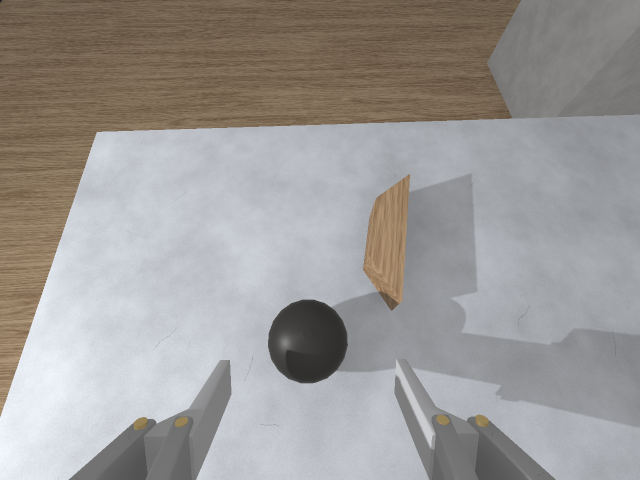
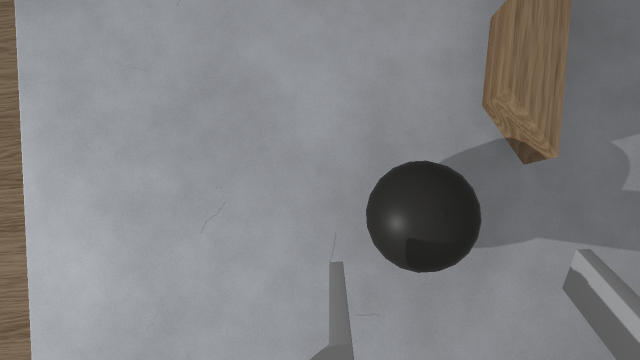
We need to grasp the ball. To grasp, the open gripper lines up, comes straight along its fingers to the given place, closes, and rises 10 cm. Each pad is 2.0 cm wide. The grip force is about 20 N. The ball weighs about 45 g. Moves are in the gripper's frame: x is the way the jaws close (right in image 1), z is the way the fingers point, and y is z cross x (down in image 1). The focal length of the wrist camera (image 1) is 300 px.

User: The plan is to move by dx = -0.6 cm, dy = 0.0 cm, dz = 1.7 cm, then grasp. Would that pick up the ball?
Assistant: No.

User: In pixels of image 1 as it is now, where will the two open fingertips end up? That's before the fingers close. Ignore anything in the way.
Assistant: [228, 359] and [377, 358]

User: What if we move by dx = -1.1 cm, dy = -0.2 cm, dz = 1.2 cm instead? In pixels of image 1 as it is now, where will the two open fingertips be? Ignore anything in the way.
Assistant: [216, 361] and [370, 360]

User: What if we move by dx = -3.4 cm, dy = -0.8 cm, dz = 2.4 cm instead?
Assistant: [184, 341] and [330, 340]

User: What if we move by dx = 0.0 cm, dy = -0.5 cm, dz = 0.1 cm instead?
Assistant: [231, 366] and [395, 365]

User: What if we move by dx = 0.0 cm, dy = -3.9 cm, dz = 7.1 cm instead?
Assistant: [254, 269] and [372, 270]
